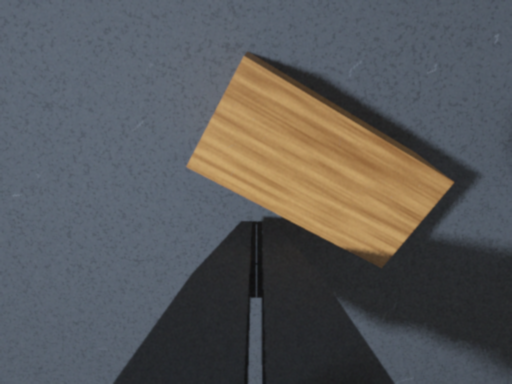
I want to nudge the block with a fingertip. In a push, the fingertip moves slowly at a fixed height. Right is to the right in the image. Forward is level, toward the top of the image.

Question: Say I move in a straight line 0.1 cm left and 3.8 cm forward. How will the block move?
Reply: It slides, and turns clockwise by about 30° (seen from above).

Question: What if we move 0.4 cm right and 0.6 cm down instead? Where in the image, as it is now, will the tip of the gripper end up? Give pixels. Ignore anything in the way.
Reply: (265, 229)

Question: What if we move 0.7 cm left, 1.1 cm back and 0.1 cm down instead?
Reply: (241, 256)
